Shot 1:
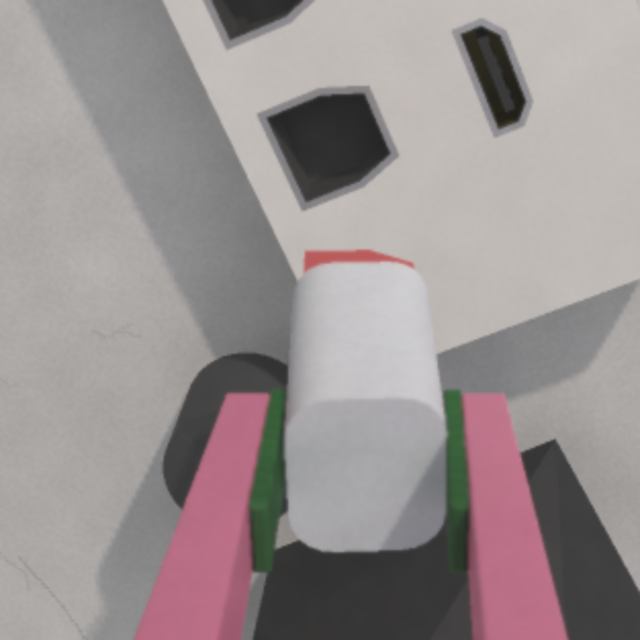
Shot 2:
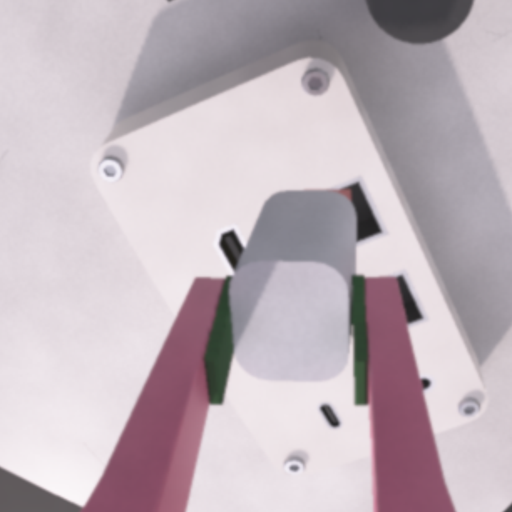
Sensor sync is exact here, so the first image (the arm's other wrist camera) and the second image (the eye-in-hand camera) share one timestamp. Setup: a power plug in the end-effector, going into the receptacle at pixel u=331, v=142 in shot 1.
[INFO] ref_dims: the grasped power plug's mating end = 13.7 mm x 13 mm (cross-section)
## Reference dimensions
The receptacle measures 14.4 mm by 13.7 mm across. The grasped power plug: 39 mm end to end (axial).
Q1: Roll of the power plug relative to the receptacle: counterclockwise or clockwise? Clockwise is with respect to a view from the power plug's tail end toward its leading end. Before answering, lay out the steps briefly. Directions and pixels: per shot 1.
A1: Across its leading end, its midline runs from (306, 295) to (413, 293)
Matched to the receptacle, that would run from (311, 313) to (409, 275)
So it's rolled about 23° clockwise
Answer: clockwise

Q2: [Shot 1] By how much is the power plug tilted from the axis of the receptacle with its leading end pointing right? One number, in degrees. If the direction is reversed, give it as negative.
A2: -5

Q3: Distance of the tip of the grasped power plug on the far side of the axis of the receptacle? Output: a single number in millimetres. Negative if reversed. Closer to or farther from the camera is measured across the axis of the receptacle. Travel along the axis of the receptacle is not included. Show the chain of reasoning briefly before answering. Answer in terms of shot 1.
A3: Shot 1: leading end at (359, 294), receptacle at (331, 142)
Shot 2: leading end at (313, 222), receptacle at (340, 219)
Let g be the gap along the axis, d the offset away from shot 1's camera, and s the offset to the right in shot 1
s ≈ 7.5 mm
In shot 1 it looks 17.8 mm out along the axis: 0.28 g + 0.96 d - 0.07 s = 17.8
In shot 2 it looks 0.4 mm out along the axis: 0.45 g - 0.87 d - 0.18 s = 0.4
Solving: g = 26.1 mm, d = 11.5 mm
Answer: 11.5

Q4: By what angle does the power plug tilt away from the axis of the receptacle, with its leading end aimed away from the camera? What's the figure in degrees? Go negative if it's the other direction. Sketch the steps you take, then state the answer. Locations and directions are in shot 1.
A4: Leading end at (359, 294)
30 mm back along its center line: (364, 426)
If it were straight, that would be at (346, 401)
The difference has a component of 22.1 px away from the camera
At about 8.31 px/mm, that's 22.1 / 8.31 = 2.7 mm
Its tail end leans asin(2.7 / 30) = 5° that way, so its leading end points toward the camera
Answer: -5
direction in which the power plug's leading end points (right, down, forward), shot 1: [-0.05, -0.48, 0.88]
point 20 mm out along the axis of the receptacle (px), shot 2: (342, 264)
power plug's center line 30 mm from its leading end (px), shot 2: (296, 294)
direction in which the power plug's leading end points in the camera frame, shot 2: [0.05, -0.20, 0.98]
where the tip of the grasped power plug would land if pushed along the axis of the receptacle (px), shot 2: (315, 166)
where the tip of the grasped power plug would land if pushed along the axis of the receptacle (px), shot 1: (368, 226)

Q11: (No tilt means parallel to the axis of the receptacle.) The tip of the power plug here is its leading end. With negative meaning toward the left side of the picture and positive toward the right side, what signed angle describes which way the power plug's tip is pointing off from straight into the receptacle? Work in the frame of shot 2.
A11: +4°
